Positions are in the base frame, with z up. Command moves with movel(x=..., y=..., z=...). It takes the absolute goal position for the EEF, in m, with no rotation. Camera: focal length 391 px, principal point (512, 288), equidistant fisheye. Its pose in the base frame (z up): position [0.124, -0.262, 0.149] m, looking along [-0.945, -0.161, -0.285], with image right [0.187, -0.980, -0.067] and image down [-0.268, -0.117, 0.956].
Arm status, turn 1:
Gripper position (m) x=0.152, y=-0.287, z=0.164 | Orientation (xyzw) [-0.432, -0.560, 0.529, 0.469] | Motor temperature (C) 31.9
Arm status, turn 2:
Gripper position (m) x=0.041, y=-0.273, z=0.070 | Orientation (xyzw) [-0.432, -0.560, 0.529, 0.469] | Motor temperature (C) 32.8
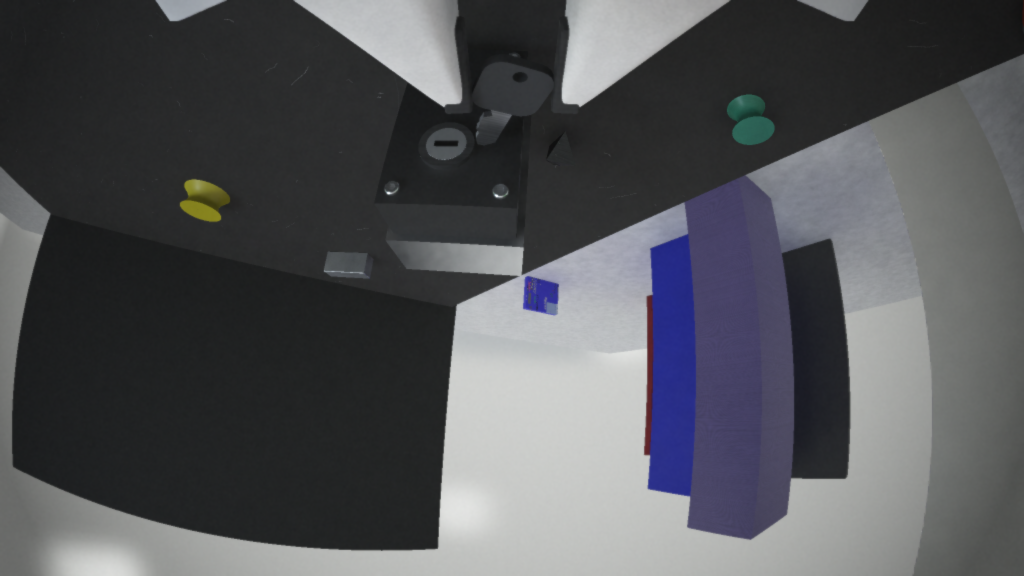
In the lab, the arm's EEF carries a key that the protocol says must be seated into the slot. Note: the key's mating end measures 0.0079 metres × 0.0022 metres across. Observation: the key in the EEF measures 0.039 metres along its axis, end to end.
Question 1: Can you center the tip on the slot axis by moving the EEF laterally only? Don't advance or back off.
movel(x=0.039, y=-0.261, z=0.070)
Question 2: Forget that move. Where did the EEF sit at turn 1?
x=0.152, y=-0.287, z=0.164
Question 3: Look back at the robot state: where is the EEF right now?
x=0.041, y=-0.273, z=0.070
